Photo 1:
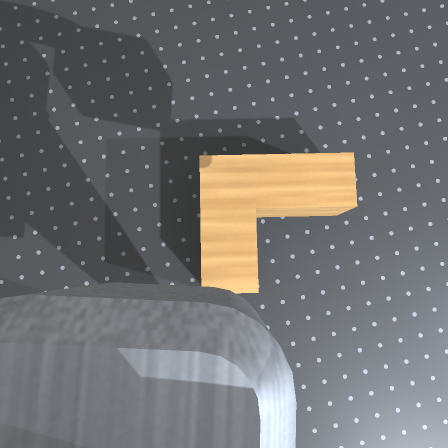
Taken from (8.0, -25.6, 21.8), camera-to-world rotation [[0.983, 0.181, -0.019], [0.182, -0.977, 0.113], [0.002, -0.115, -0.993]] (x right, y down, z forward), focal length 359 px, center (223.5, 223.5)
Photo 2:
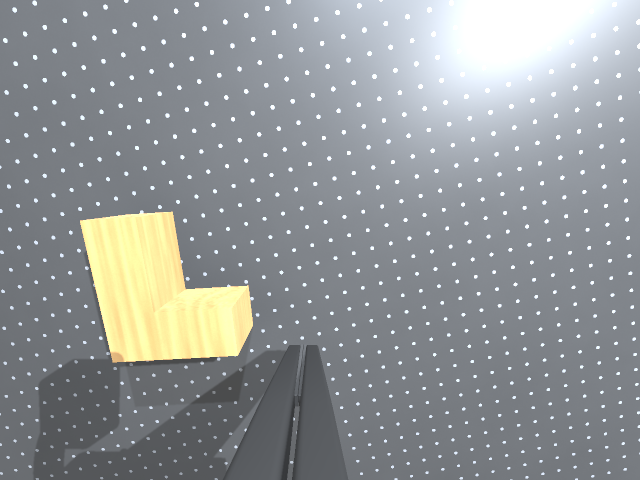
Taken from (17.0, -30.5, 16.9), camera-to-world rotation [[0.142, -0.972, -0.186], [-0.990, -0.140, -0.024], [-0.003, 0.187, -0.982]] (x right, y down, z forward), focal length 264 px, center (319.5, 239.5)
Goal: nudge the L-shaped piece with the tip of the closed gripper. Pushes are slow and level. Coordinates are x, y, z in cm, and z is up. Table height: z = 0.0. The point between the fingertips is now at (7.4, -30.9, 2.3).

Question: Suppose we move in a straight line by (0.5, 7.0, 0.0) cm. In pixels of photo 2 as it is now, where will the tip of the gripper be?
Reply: (189, 326)

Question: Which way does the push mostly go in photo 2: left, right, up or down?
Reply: left

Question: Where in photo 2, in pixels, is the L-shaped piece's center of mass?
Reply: (167, 295)

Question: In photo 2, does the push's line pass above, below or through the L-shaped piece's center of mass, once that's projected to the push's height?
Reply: Below it

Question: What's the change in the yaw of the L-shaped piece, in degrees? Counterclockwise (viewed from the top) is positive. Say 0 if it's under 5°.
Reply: -14

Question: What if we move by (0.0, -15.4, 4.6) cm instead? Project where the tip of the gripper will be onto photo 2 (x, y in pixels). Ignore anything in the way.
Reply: (633, 452)

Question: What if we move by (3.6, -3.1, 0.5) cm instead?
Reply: (365, 305)

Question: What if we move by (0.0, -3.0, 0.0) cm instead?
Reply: (351, 355)

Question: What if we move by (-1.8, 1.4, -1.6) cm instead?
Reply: (281, 356)
